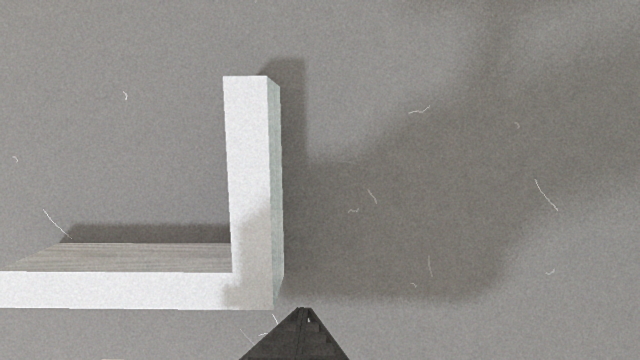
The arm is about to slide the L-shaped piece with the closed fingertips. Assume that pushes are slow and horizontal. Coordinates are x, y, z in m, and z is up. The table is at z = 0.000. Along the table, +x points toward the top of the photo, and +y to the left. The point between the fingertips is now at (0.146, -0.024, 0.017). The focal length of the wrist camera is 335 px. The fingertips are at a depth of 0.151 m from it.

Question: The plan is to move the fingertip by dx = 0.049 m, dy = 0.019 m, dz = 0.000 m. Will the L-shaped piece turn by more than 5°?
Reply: Yes.

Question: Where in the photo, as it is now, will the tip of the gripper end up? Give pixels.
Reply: (258, 204)
